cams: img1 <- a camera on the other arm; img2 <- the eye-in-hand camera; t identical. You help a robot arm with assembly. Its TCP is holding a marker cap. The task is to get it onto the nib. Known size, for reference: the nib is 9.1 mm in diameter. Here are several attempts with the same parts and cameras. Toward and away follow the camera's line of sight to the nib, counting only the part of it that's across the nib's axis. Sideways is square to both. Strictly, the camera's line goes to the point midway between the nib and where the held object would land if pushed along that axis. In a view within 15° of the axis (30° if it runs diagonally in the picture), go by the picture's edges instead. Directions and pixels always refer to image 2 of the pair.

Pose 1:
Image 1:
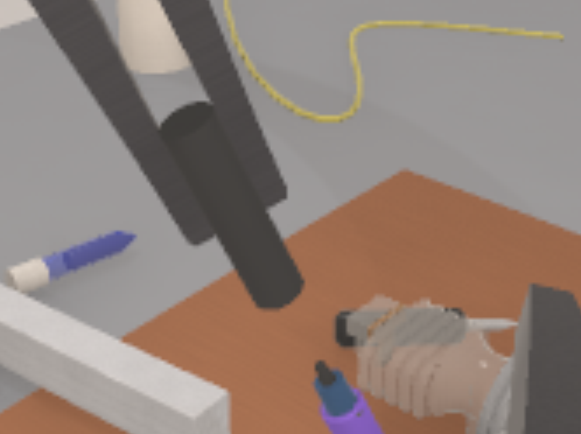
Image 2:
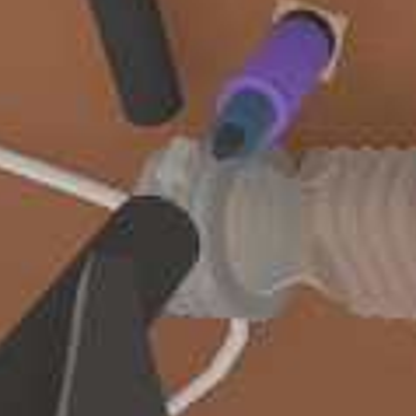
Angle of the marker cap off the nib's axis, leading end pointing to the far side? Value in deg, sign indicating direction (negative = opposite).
0

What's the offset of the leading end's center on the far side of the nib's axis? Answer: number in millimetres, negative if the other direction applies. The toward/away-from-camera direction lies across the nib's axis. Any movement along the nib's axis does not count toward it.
0.0

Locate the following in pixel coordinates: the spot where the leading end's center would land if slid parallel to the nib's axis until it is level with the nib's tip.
(220, 152)

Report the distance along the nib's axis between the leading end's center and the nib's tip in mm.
27.0 mm

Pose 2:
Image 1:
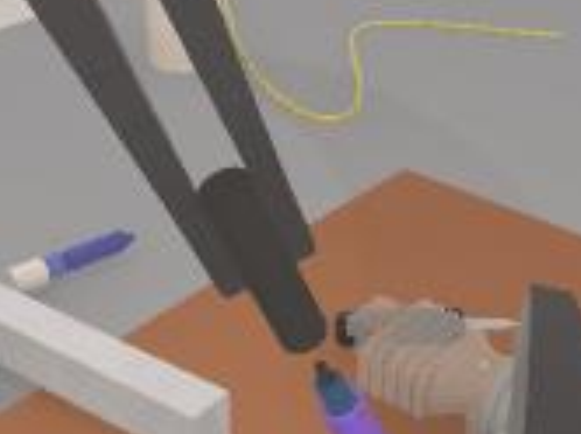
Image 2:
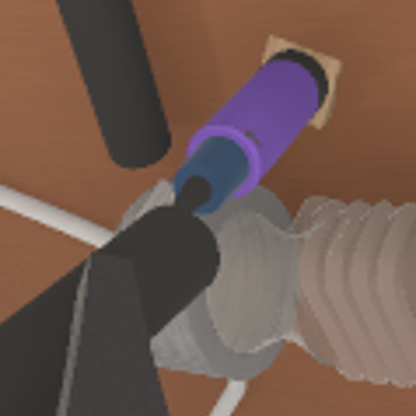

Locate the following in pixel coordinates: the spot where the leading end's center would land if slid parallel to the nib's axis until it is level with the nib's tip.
(202, 221)

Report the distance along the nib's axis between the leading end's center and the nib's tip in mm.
8.5 mm

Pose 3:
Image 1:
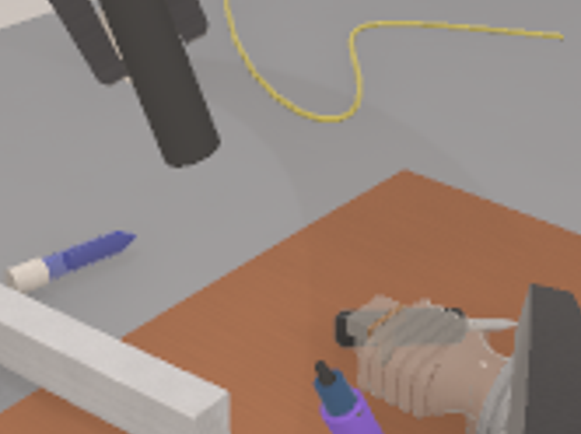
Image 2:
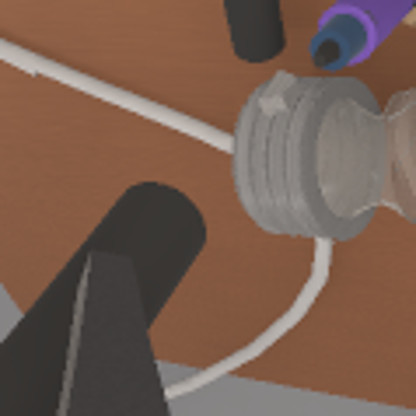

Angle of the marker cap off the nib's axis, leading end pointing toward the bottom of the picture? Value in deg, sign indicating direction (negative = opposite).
-7

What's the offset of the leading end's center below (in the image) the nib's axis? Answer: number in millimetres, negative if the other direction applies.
-1.3

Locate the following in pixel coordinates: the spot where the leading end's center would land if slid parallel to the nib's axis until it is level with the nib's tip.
(333, 57)

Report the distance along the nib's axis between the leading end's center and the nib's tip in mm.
70.9 mm
